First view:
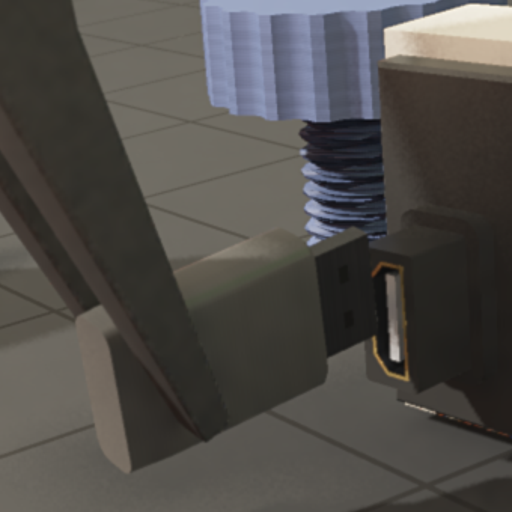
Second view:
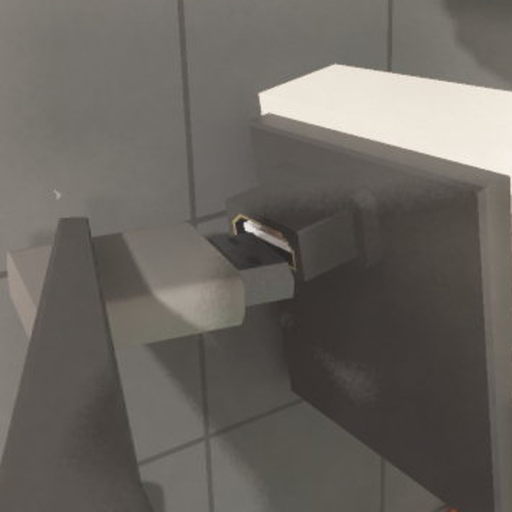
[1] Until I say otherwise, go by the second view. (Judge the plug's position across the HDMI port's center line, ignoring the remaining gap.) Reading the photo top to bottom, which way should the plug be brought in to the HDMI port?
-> Toward the top
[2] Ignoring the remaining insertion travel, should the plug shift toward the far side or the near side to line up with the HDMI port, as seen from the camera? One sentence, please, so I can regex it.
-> It should shift toward the far side.
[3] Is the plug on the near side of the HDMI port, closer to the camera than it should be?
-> Yes
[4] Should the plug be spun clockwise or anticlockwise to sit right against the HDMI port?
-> anticlockwise
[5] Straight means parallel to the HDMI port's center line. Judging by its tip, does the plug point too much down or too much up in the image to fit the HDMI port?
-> down
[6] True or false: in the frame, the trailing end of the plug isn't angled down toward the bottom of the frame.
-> True
